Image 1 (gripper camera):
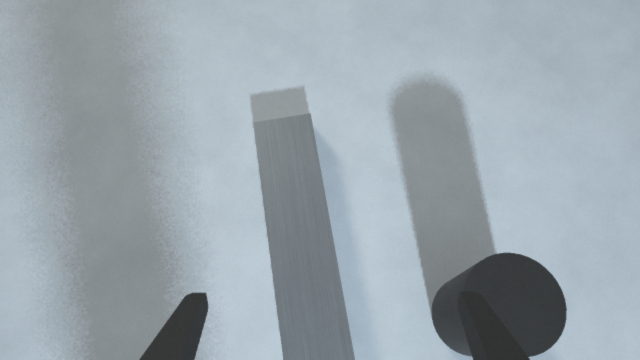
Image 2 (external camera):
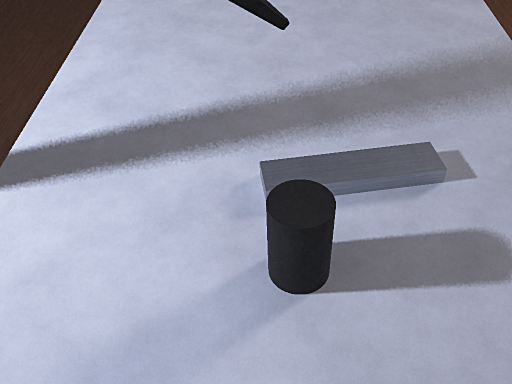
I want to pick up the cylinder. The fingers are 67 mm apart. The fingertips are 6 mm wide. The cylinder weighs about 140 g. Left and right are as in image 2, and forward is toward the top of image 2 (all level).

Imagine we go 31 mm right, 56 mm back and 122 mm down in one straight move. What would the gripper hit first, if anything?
The cylinder
